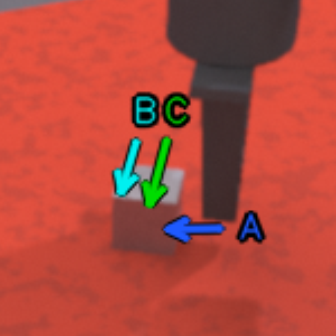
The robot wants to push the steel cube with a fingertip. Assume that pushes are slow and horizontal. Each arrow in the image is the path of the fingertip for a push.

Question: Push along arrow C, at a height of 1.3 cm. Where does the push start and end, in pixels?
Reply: From (166, 140) to (149, 203)

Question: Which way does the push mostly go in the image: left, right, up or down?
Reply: down

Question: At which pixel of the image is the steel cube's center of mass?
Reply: (147, 209)

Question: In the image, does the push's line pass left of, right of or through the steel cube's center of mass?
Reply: Through it

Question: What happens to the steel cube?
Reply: It slides along with almost no turn.
